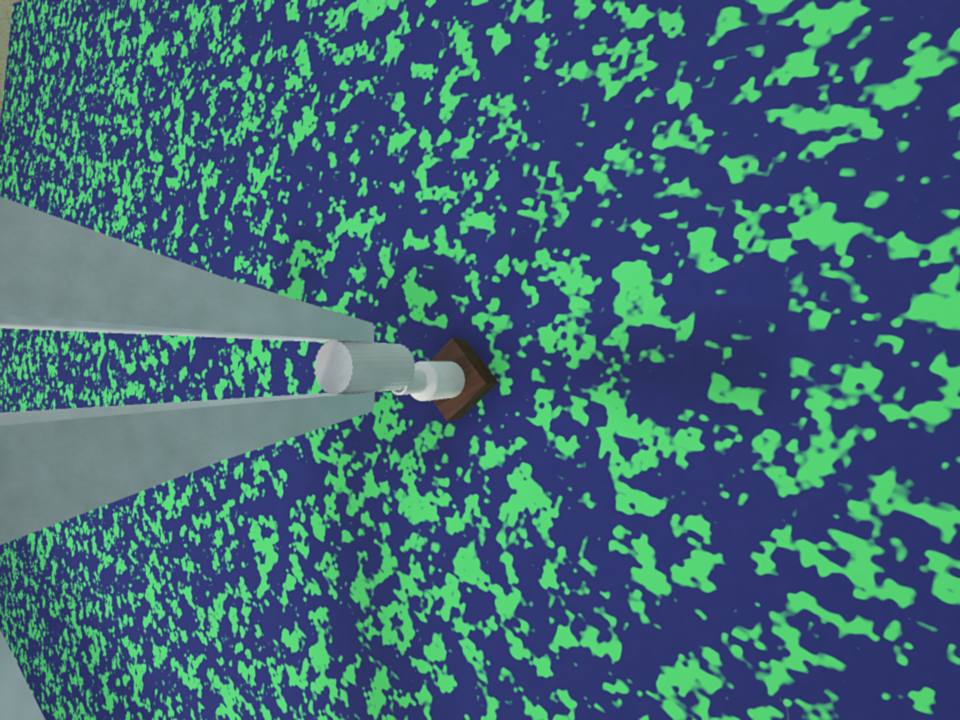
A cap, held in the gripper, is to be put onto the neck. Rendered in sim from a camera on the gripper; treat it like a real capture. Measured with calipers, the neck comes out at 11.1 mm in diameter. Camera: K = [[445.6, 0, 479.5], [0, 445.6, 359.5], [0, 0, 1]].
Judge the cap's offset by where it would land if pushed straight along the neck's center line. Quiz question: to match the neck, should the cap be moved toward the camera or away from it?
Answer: Away from it
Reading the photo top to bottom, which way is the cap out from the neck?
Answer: Toward the top
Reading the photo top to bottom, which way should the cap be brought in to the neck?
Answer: Toward the bottom
